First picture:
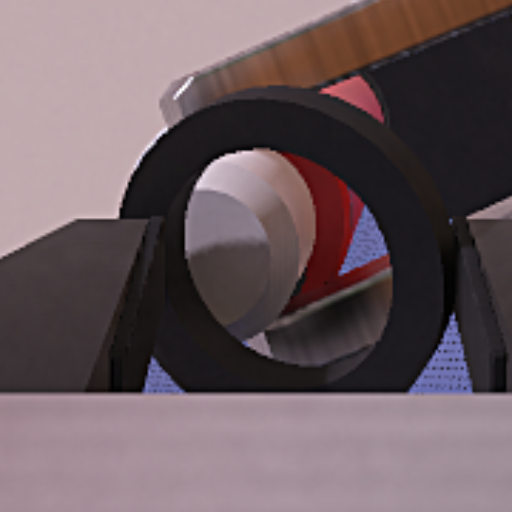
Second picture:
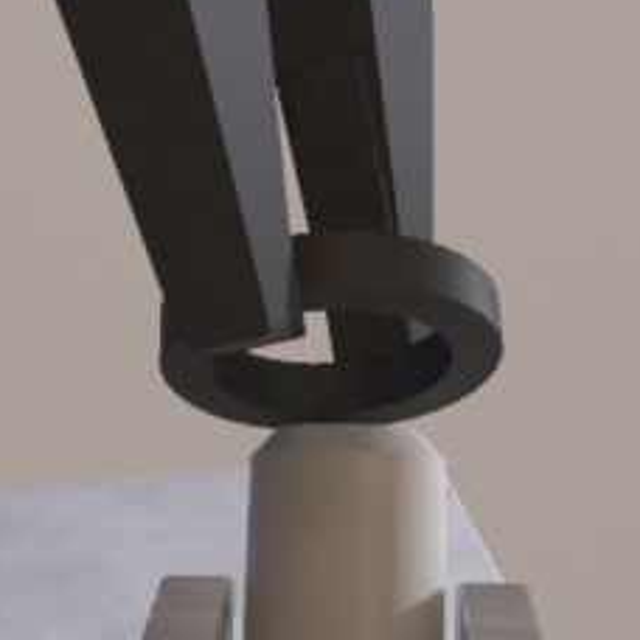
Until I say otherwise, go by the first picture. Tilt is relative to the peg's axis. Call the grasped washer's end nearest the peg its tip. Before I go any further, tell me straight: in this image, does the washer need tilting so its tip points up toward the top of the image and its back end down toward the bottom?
No
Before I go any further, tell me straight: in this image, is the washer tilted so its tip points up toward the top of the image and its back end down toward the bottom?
Yes
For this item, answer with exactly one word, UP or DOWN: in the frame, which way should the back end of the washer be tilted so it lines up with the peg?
UP
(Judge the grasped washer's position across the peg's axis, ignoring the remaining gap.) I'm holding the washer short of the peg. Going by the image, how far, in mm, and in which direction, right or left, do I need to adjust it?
7.4 mm, left
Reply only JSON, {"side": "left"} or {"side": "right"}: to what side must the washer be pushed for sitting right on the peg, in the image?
{"side": "left"}
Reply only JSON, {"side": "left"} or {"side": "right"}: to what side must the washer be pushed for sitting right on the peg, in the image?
{"side": "left"}
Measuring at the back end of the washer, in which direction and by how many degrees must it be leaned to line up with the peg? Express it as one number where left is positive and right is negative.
-15°
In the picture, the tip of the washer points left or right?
right
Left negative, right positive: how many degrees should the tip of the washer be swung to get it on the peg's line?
-15°
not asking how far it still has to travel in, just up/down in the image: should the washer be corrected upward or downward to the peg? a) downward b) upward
a
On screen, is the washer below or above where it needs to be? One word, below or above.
above
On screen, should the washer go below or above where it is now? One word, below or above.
below
